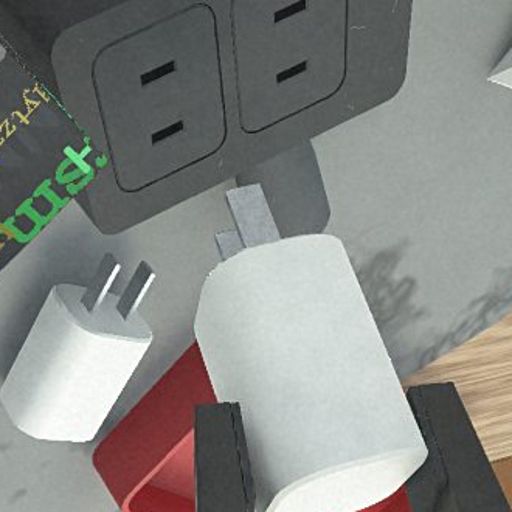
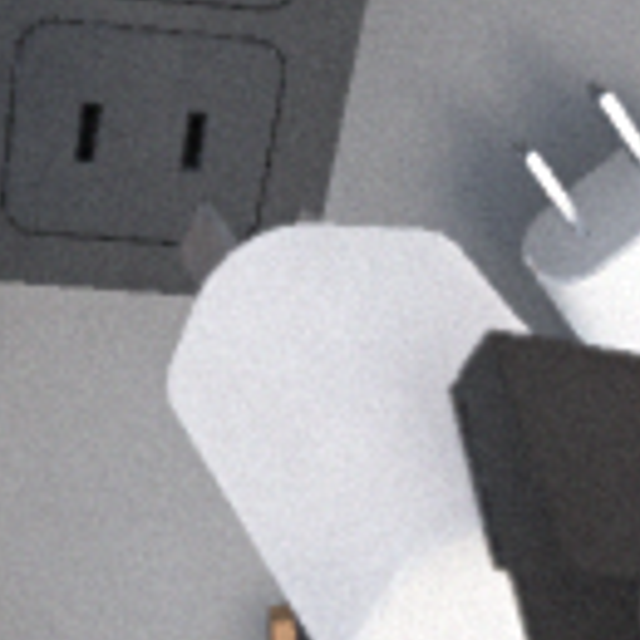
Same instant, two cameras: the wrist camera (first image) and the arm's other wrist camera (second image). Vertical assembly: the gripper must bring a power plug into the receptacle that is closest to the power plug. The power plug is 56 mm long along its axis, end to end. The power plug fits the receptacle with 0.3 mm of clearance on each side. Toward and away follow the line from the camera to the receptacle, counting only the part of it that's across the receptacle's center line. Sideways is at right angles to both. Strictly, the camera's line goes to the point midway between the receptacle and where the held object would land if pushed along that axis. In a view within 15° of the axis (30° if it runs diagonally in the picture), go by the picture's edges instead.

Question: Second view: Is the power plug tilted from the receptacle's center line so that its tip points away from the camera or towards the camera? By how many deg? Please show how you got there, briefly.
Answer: Tip at [245, 230]
50 mm back along its center line: [480, 562]
If it were straight, that would be at [364, 457]
The difference has a component of 167.2 px away from the camera
At about 9.73 px/mm, that's 167.2 / 9.73 = 17.2 mm
Its tail end leans asin(17.2 / 50) = 20° that way, so its tip points towards the camera
So: Towards, 20°
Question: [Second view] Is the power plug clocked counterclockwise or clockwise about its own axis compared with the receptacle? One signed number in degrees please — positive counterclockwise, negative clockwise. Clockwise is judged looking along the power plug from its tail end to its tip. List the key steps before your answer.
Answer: Across its tip, its midline runs from [234, 255] to [255, 205]
Matched to the receptacle, that would run from [237, 255] to [252, 205]
So it's rolled about 7° clockwise
So: -7
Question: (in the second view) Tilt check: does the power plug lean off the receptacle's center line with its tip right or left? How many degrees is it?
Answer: Left, 6°
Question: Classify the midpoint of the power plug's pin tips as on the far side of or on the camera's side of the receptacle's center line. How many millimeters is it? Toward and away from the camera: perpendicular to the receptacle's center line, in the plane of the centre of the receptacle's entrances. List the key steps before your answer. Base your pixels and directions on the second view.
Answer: The second view: tip at [245, 230], receptacle at [141, 139]
The first view: tip at [235, 210], receptacle at [163, 104]
Let g be the gap along the axis, d the offset away from the second view's camera, and s the offset to the right in the second view
s ≈ 5.8 mm
In the second view it looks 13.1 mm out along the axis: 0.34 g + 0.94 d - 0.04 s = 13.1
In the first view it looks 21.8 mm out along the axis: 0.64 g + 0.05 d + 0.77 s = 21.8
Solving: g = 26.7 mm, d = 4.5 mm
So: Far side, 4.5 mm
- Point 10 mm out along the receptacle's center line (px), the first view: [188, 129]
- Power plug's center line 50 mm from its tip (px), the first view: [328, 459]
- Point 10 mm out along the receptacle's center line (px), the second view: [154, 167]
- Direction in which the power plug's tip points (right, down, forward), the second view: [-0.36, -0.71, 0.61]
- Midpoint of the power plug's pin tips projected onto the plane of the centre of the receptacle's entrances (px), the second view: [202, 149]
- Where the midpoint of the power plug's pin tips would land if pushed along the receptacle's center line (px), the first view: [166, 138]
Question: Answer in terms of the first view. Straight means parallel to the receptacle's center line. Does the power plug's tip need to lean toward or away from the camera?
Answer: It needs to lean away from the camera.
